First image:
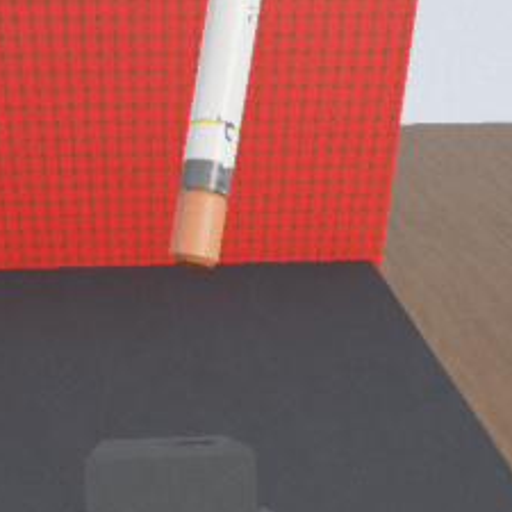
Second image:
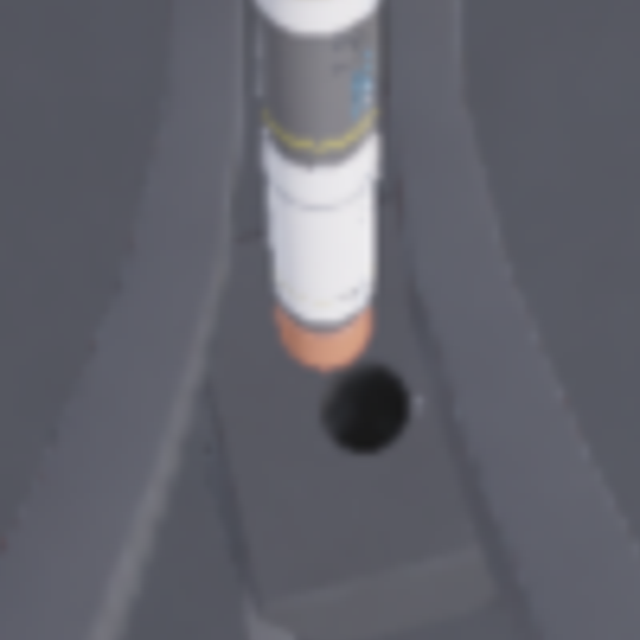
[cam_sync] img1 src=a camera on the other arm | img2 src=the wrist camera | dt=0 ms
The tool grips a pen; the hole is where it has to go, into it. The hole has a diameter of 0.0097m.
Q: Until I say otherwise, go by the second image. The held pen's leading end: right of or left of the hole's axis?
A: right

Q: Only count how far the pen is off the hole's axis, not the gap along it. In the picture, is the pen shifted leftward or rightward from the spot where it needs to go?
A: It's shifted rightward.

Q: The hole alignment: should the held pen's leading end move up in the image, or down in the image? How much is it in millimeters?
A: down, 3 mm

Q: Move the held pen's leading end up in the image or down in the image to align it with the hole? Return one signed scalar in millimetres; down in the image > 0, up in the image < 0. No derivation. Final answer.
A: +3

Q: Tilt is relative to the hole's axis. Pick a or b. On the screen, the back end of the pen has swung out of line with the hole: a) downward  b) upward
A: b

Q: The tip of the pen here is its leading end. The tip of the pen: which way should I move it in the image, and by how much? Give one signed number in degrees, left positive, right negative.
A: -11°
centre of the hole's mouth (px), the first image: (187, 443)
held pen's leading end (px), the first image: (192, 265)
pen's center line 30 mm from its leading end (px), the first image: (221, 79)
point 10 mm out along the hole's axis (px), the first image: (184, 382)
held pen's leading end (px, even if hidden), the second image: (324, 326)
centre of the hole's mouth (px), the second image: (364, 407)
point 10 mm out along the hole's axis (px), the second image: (346, 390)
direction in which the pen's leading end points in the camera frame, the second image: [0.03, 0.41, 0.91]
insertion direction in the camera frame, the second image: [0.21, 0.33, 0.92]
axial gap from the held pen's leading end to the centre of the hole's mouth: 29 mm
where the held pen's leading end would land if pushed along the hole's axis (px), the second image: (378, 382)
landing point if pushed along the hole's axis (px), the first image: (198, 441)

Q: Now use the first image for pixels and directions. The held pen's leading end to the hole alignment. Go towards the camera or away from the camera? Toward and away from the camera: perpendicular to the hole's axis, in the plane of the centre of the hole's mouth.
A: towards

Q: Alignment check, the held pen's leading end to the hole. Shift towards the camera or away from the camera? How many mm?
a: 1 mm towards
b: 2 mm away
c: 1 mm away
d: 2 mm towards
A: d
